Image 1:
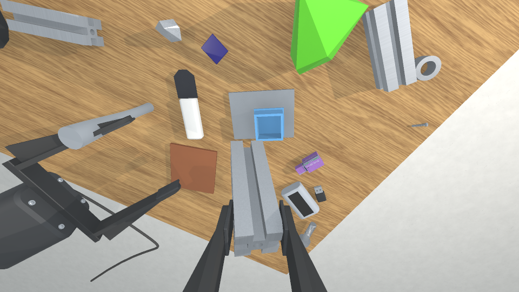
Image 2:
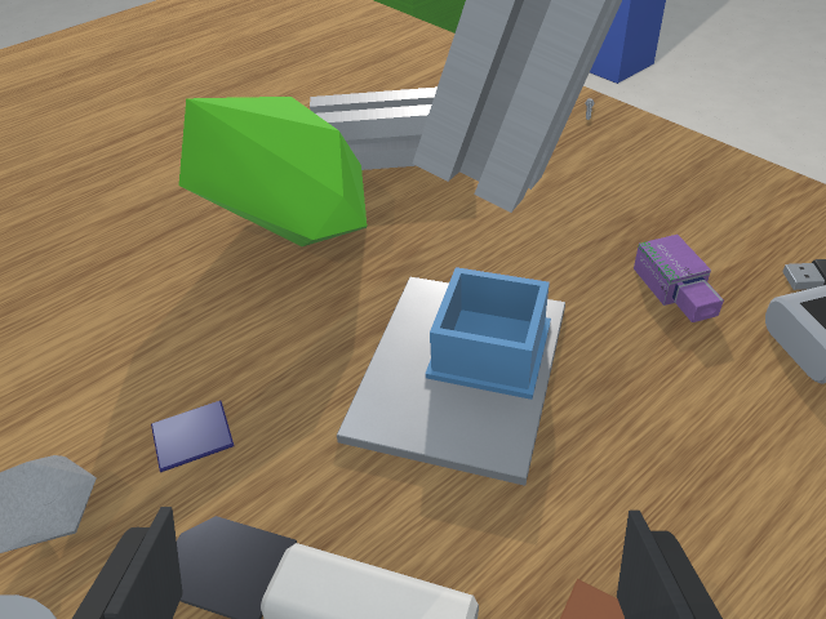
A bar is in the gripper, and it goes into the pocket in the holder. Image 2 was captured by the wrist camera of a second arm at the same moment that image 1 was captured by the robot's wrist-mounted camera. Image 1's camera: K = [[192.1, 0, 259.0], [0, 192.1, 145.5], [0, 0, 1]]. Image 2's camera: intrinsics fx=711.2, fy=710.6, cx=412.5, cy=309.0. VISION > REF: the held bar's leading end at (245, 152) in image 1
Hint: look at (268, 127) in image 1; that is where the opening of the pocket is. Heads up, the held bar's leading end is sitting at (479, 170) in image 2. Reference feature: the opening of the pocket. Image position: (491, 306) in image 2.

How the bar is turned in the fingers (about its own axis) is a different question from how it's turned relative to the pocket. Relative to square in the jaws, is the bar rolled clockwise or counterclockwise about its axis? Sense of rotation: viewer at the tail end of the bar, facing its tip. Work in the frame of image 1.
clockwise
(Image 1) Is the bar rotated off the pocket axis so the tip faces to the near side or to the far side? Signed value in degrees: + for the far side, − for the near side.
-14
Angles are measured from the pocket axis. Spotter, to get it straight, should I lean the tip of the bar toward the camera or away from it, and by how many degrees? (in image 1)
Away from the camera, 14°
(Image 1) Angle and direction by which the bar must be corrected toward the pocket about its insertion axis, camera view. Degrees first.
9° counterclockwise
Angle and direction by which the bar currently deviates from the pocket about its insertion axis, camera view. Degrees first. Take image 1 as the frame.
9° clockwise
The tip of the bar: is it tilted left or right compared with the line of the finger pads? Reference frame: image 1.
left
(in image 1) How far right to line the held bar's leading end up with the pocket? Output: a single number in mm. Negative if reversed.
20.0
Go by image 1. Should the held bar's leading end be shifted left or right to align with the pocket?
right
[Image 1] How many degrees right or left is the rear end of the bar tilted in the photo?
15° right.
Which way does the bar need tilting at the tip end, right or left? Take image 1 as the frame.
Right
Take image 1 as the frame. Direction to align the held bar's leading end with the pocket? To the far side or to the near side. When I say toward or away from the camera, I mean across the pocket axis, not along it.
near side
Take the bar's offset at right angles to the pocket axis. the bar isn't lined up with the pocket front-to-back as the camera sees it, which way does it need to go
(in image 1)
forward, toward the camera
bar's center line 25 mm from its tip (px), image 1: (248, 171)
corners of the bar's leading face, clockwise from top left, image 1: (230, 140), (262, 140), (259, 162), (230, 163)
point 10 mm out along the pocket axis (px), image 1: (268, 130)
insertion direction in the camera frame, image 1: [0.08, -0.42, 0.91]
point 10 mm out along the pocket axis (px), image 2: (491, 286)
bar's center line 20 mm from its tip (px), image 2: (505, 105)
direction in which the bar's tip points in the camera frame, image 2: [-0.29, 0.76, 0.59]
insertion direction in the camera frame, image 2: [0.05, 0.72, 0.69]
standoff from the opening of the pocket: 71.9 mm
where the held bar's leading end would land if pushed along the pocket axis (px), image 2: (477, 345)
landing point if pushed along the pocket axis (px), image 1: (253, 128)
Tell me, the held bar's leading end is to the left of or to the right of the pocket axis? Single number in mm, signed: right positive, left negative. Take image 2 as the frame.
-4.7
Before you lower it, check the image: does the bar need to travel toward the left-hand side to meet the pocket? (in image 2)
No
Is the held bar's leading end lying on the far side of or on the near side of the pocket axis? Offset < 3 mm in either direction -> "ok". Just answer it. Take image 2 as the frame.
near side
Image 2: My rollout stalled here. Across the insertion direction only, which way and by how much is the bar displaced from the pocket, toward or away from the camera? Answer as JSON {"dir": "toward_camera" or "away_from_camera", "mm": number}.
{"dir": "toward_camera", "mm": 19.9}
